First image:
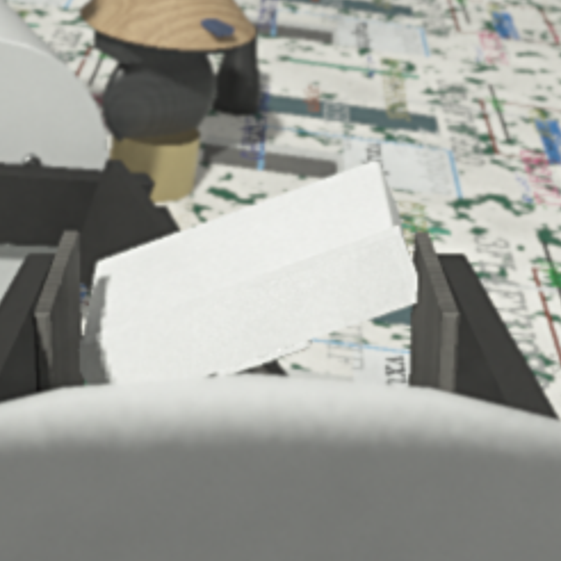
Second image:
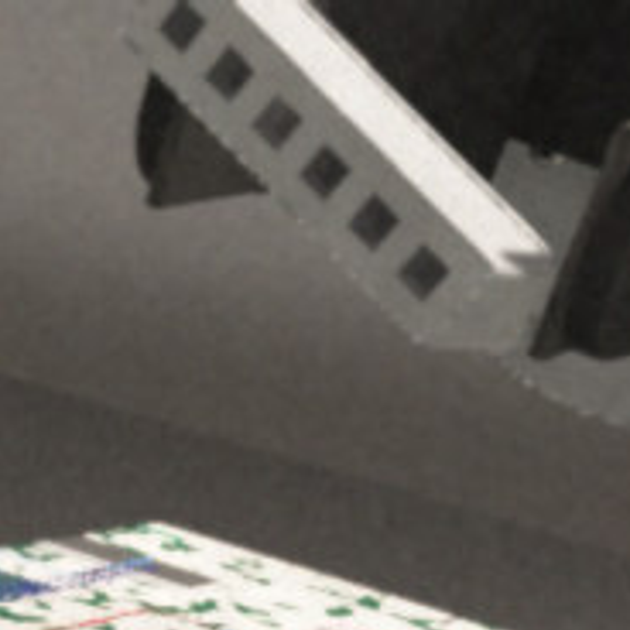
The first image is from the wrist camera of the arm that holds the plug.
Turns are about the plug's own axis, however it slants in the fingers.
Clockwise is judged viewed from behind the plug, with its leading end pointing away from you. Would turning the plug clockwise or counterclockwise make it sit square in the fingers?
Clockwise
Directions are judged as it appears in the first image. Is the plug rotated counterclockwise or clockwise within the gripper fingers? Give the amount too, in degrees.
Counterclockwise, 21.9°
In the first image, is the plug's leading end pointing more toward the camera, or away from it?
Away
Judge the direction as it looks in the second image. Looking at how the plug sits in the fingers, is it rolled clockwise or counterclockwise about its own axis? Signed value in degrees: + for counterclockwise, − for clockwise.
-21.9
